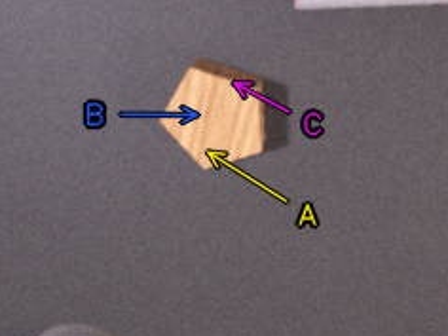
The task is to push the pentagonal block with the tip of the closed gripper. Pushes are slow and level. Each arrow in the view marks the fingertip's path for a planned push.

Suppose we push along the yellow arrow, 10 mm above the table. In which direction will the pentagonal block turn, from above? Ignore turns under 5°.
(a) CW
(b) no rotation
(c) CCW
a
